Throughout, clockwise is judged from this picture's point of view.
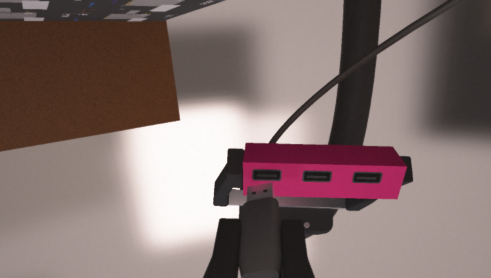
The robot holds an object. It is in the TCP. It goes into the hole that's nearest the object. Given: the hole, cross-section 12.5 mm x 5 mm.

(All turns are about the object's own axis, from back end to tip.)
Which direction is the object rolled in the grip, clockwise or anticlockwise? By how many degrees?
15° anticlockwise
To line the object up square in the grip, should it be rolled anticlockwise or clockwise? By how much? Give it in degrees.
15° clockwise
